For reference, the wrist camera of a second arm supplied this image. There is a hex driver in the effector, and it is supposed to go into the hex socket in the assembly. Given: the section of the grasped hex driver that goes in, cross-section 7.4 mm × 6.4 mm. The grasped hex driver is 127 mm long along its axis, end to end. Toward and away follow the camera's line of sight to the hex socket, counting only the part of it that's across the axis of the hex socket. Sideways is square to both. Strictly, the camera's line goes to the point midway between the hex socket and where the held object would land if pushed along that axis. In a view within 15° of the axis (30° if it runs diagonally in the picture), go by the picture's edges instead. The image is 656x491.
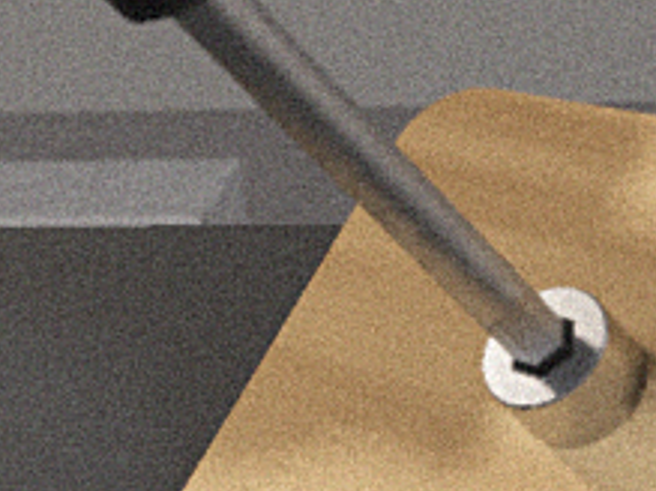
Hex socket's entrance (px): [542, 345]
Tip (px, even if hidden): [538, 340]
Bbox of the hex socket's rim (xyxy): [516, 318, 569, 372]
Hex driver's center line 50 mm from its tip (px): [295, 91]
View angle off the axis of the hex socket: 45.0°
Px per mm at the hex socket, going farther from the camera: 6.2
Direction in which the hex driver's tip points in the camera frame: [0.60, 0.54, 0.58]
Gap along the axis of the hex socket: 1 mm
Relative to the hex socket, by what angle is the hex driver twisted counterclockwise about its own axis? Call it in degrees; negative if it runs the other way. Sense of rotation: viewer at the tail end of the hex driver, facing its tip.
0.0
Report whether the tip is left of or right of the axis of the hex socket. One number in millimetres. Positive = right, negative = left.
0
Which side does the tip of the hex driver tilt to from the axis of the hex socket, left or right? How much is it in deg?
Left, 0.2°
